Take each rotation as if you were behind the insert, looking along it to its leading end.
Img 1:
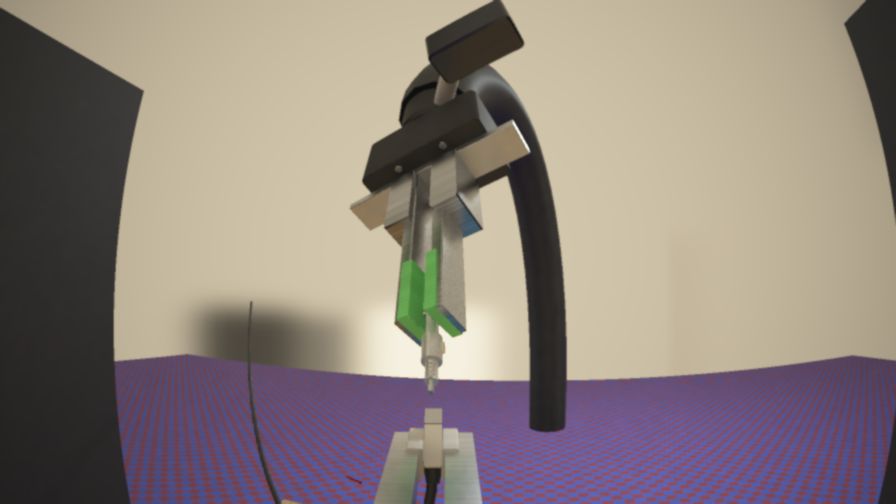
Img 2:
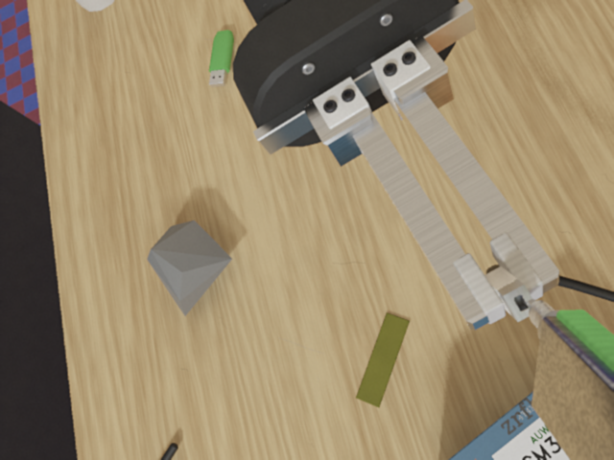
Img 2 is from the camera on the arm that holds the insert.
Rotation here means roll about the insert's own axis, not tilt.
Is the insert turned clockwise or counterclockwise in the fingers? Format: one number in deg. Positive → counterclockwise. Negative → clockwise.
+24
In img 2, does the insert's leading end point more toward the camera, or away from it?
Away
